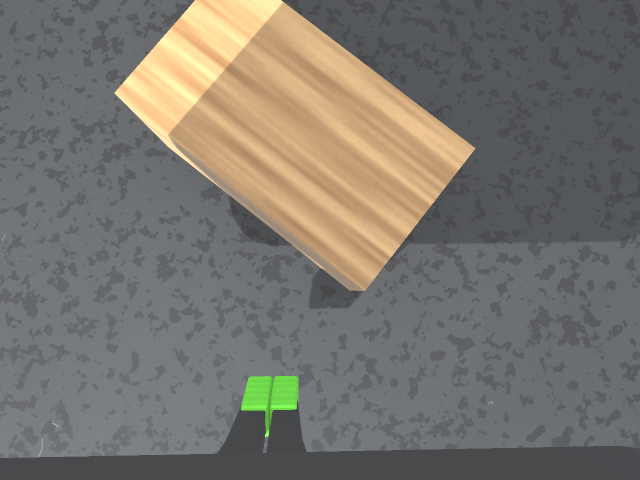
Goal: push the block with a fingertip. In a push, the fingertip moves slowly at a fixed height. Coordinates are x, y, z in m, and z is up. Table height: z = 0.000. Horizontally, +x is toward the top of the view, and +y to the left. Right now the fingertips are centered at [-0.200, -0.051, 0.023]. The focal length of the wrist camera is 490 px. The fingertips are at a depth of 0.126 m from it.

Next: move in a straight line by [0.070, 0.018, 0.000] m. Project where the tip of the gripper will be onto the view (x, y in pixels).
[211, 123]

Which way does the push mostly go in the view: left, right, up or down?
up

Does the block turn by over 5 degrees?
Yes

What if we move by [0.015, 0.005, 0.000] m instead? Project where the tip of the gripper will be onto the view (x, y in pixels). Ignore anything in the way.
[254, 330]

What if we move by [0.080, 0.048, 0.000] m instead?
[97, 89]

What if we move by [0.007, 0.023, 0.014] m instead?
[169, 371]
